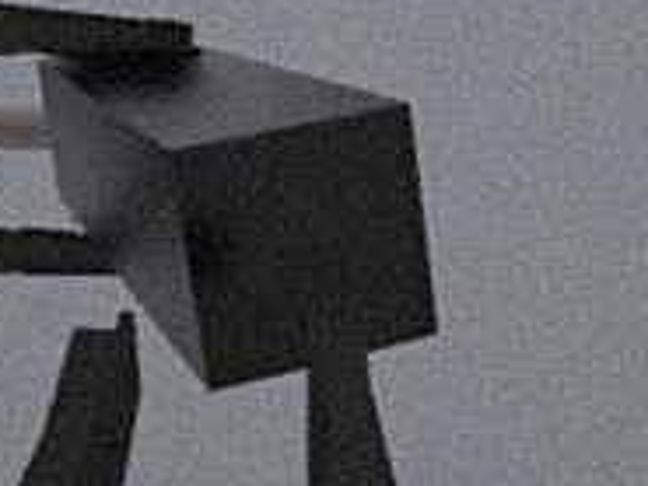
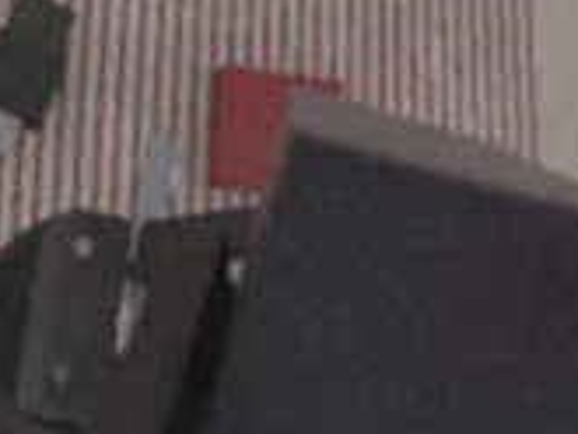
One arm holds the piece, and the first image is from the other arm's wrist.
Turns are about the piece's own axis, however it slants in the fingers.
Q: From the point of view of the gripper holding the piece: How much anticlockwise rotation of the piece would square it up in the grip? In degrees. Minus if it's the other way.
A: 15.9
